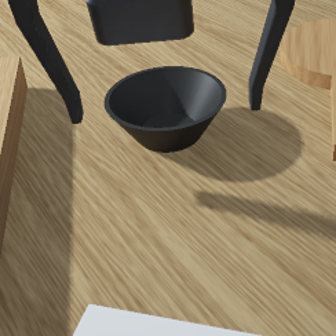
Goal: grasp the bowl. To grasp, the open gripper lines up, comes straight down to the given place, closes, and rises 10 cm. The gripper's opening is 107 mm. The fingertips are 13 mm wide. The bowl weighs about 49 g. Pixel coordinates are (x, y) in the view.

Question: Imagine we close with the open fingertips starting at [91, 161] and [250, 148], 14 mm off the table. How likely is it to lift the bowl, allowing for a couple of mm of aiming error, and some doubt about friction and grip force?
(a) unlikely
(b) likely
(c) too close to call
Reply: a
